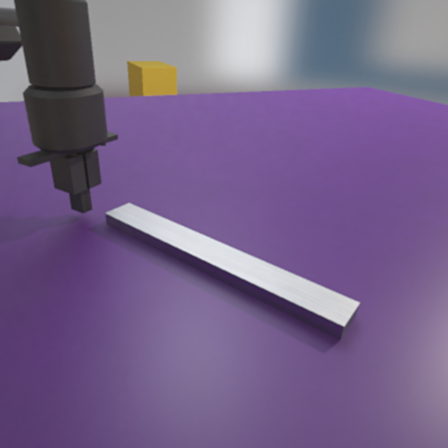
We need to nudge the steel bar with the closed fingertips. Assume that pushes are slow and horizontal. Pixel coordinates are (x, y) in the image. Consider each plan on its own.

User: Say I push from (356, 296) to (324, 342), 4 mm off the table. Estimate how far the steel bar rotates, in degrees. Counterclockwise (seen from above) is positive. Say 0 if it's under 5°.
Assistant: -18

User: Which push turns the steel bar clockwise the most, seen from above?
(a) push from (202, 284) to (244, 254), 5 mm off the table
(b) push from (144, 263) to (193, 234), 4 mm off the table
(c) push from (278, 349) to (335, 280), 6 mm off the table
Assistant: (b)

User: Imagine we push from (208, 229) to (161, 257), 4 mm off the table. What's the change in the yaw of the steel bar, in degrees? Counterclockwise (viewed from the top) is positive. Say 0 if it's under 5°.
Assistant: 22

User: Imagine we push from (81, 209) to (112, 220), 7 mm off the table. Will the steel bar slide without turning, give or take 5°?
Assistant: Yes

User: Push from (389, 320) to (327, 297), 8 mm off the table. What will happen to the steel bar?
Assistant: It slides along with almost no turn.
